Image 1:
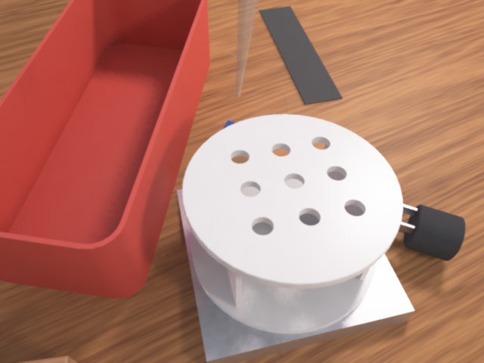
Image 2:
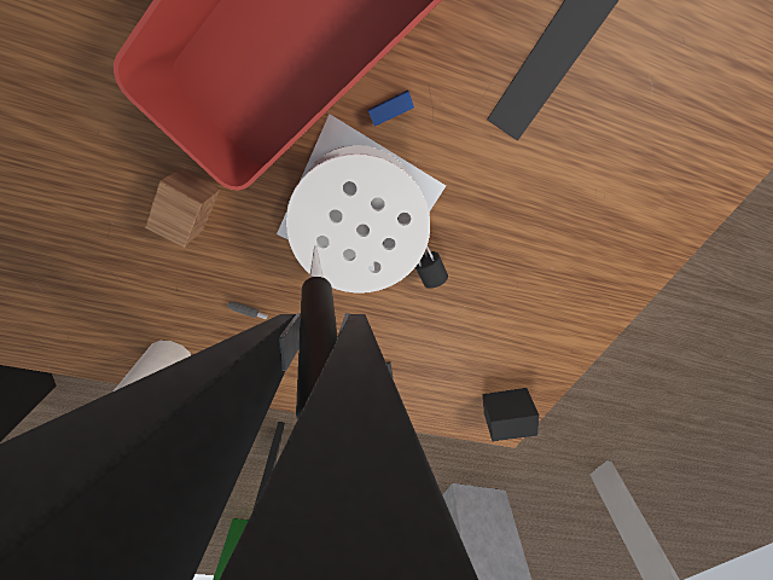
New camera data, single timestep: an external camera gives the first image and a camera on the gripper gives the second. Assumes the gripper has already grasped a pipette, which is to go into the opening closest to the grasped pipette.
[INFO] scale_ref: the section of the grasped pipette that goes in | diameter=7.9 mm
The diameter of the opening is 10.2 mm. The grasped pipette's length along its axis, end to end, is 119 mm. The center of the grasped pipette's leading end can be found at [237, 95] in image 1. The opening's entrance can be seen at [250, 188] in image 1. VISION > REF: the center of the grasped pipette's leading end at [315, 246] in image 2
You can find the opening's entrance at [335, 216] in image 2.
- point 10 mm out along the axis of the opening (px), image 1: [250, 175]
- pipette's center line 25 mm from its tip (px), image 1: [244, 30]
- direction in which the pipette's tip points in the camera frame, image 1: [-0.10, 0.72, 0.69]
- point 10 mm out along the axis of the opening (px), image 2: [334, 220]
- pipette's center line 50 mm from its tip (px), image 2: [317, 288]
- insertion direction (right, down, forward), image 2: [-0.06, -0.49, 0.87]
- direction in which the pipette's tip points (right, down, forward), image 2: [-0.20, -0.49, 0.85]
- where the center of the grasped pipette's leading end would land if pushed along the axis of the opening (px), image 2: [325, 215]
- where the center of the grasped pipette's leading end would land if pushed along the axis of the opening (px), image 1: [238, 195]
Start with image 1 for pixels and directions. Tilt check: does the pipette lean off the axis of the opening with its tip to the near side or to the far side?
near side
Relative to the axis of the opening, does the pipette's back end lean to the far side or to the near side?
far side
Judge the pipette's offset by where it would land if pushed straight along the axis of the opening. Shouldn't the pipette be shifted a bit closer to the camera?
No
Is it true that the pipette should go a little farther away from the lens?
Yes
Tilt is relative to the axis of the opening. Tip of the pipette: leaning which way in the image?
Left
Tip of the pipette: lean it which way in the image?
Right
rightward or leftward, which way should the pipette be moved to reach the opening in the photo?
rightward
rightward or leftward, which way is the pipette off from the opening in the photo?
leftward
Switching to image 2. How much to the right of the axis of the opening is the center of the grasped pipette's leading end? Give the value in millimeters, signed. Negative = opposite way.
-7.2
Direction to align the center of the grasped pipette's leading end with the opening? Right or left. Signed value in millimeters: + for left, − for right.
-7.2
